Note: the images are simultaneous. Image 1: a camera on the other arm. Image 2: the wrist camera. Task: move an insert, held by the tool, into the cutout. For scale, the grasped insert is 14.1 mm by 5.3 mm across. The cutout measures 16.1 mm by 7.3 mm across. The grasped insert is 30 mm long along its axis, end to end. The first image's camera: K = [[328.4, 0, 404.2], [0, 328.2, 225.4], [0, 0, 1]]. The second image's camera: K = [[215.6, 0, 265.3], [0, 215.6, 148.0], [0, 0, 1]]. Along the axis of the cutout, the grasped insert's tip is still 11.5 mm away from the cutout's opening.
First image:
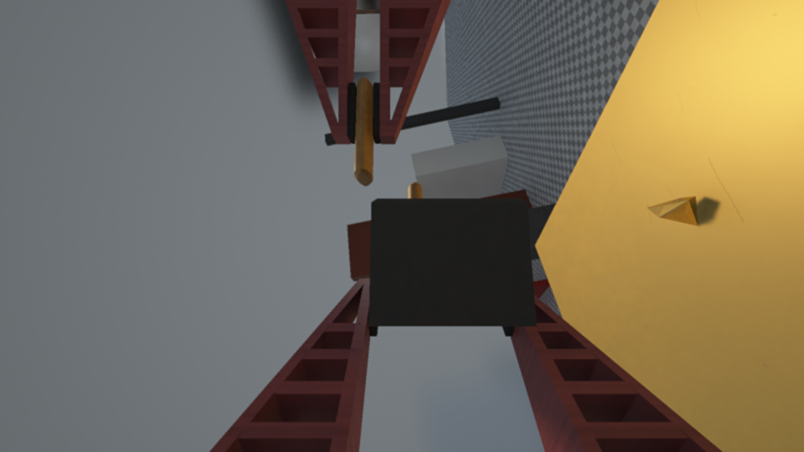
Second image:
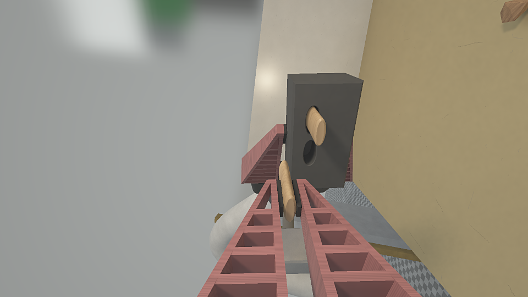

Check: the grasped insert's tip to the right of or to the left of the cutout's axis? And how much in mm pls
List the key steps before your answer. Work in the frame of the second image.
Leading end at [283, 170], cutout at [309, 153]
Gap along the axis ≈ 11.5 mm
Pushed straight in, it lands at [281, 160]
Its miss has a component of 28.8 px left
Scale that way ≈ 1.75 px/mm
Offset = 28.8 / 1.75 = 16.5 mm
Answer: Left, 16.5 mm
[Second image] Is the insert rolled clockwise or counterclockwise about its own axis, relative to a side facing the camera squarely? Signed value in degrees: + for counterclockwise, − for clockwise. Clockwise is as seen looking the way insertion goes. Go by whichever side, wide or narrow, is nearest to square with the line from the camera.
-9
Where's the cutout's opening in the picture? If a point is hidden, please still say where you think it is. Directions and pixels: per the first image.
[417, 220]
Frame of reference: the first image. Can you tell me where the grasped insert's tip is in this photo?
[363, 179]
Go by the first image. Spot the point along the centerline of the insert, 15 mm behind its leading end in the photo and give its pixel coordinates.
[364, 132]
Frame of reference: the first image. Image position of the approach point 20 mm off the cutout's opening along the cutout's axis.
[416, 158]
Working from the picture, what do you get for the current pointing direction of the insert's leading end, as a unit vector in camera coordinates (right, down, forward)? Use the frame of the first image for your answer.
[0.00, 0.98, -0.19]
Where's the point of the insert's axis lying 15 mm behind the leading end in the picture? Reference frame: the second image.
[286, 188]
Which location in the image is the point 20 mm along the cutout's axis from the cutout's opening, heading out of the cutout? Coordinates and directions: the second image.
[317, 172]
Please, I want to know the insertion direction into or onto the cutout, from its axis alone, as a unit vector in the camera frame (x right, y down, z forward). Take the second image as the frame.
[-0.01, -0.45, 0.89]
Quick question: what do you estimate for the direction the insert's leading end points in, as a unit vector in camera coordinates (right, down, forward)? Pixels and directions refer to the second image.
[-0.01, -0.45, 0.89]
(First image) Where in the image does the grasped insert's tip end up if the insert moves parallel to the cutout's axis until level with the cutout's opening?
[362, 217]
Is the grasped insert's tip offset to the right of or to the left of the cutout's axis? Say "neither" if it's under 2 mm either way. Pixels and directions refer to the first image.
Left
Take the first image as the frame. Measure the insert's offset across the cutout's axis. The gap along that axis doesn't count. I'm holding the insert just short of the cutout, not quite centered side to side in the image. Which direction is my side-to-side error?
Leftward.
